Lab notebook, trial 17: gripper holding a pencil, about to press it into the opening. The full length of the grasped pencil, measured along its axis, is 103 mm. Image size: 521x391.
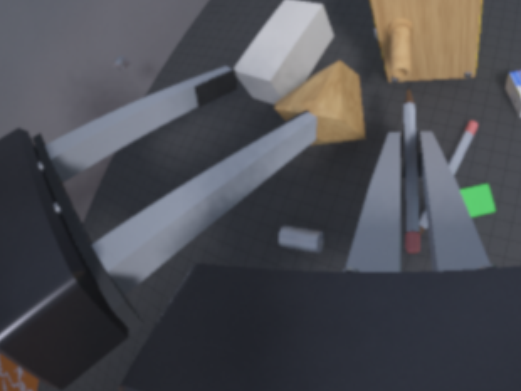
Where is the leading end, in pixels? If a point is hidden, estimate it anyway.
(408, 85)

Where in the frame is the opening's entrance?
(400, 72)

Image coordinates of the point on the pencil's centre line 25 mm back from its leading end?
(409, 119)

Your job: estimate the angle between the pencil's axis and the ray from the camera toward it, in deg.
52.2

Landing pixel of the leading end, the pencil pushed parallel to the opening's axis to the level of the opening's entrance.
(408, 82)

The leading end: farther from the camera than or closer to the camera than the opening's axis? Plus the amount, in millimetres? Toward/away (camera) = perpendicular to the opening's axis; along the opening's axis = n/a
10.4 mm farther

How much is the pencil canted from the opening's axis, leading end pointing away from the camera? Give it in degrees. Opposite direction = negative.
2.2

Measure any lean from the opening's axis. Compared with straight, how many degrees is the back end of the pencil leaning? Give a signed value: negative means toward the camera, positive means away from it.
-2.2°
